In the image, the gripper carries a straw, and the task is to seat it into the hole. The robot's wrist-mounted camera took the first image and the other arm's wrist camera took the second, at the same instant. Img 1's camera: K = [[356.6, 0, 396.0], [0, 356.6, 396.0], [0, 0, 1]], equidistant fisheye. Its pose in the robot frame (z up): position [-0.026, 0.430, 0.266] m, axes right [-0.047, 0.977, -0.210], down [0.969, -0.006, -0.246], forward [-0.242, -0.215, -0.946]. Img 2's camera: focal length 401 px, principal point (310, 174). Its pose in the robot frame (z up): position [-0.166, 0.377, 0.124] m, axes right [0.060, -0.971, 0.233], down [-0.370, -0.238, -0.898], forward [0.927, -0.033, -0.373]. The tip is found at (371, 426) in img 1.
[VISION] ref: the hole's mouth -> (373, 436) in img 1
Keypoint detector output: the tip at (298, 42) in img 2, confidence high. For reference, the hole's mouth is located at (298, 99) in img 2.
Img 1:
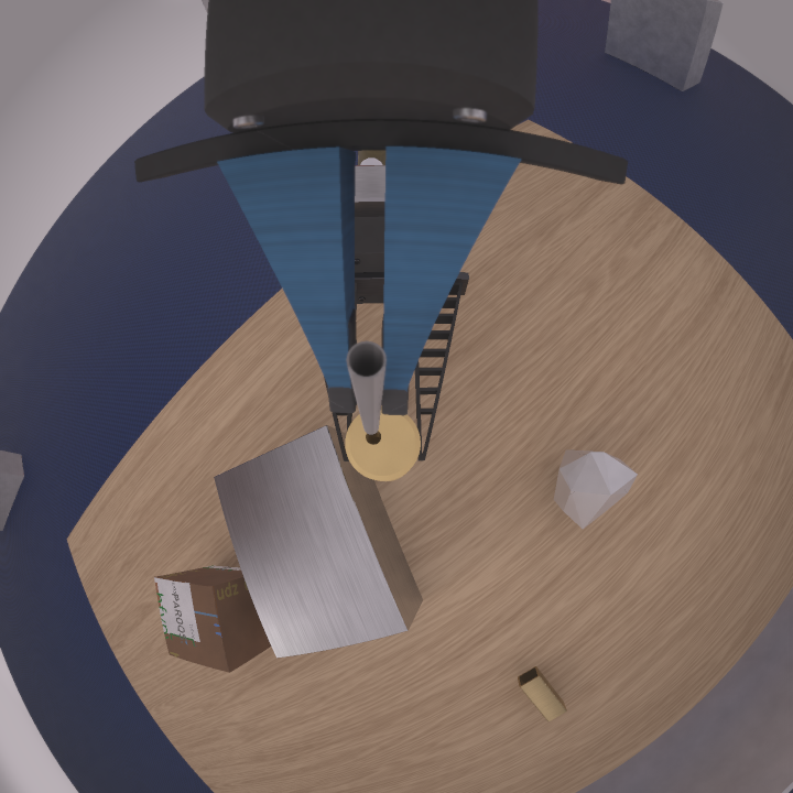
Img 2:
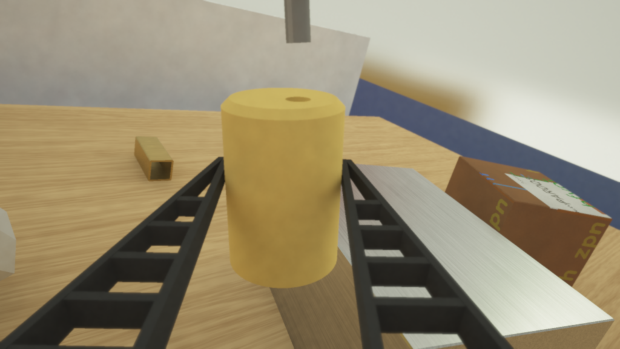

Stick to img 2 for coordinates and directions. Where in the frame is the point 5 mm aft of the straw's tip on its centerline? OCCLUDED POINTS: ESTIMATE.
(297, 23)
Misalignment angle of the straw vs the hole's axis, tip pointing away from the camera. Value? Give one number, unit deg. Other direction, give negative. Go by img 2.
-2.6
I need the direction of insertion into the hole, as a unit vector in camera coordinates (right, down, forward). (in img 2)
[-0.02, 0.93, 0.37]
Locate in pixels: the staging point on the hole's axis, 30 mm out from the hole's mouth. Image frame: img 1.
(368, 427)
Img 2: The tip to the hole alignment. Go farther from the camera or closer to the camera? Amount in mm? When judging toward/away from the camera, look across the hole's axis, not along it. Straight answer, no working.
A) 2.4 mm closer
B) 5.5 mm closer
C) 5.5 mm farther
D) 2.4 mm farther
D
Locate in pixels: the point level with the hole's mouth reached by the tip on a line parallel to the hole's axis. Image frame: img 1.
(373, 432)
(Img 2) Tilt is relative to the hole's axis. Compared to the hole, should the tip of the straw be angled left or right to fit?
Left.
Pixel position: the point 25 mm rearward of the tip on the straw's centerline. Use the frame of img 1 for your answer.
(370, 419)
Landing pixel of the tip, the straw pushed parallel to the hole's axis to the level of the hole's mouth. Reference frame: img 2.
(297, 100)
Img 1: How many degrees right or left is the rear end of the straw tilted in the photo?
3.5° right.
